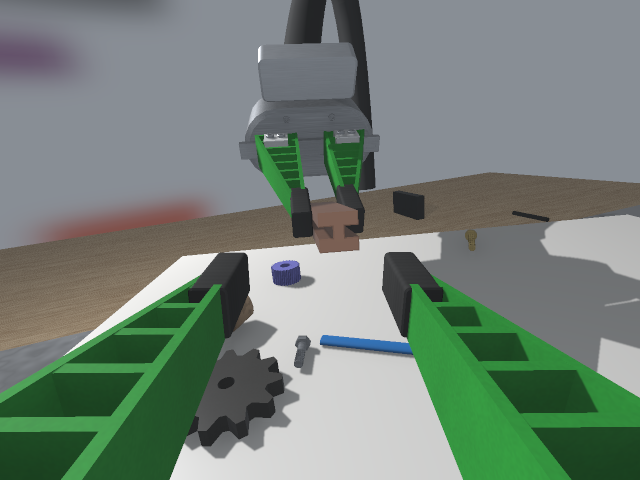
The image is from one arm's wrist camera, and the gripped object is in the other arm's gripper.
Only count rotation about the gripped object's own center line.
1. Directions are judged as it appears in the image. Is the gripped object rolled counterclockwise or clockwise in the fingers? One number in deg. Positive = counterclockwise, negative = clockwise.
+0.1
